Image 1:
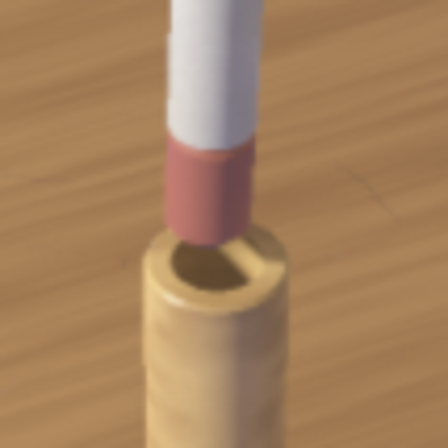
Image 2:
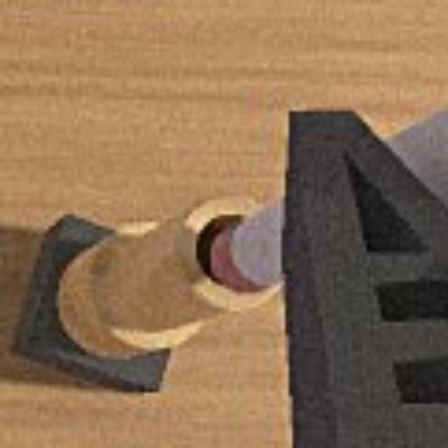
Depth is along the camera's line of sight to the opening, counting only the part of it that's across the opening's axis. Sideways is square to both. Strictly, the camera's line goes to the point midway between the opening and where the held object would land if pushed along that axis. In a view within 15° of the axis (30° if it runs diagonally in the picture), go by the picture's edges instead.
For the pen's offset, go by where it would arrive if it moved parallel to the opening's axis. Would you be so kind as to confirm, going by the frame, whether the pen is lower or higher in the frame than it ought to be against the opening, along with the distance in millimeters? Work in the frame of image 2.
Lower, 1 mm
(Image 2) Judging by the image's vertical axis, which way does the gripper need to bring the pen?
Up
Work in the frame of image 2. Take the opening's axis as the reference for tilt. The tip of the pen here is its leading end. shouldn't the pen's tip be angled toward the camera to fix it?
yes
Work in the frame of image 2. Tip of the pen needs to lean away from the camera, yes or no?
No
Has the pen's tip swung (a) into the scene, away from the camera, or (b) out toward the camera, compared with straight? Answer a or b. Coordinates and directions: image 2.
a
